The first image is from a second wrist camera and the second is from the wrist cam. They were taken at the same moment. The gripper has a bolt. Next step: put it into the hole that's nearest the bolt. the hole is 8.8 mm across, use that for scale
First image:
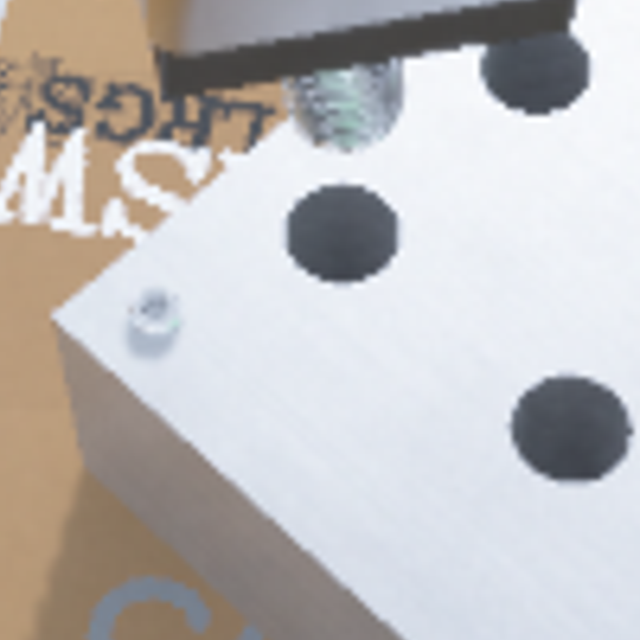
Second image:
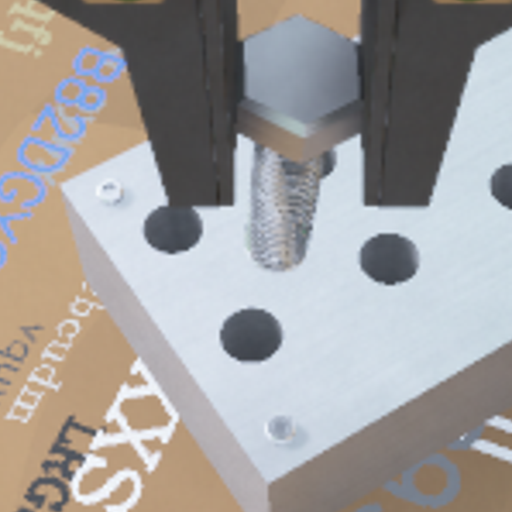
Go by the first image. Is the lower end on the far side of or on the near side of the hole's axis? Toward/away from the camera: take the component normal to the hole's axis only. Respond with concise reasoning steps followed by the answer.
The first image: lower end at [345, 101], hole at [342, 233]
The second image: lower end at [276, 245], hole at [251, 335]
Let g be the gap along the axis, d the offset away from the first image's camera, and s the offset to the right in the first image
s ≈ 0.1 mm
In the first image it looks 8.6 mm out along the axis: 0.53 g + 0.85 d = 8.6
In the second image it looks 3.8 mm across the axis (right is positive): -0.96 d + 0.3 s = 3.8
Solving: g = 22.5 mm, d = -3.9 mm
So: Near side
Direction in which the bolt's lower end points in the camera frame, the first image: [0.07, 0.32, 0.94]
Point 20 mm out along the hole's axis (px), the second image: [246, 252]
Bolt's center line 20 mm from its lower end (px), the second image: [289, 153]
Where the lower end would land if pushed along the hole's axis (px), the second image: [279, 340]
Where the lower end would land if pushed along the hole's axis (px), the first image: [342, 278]
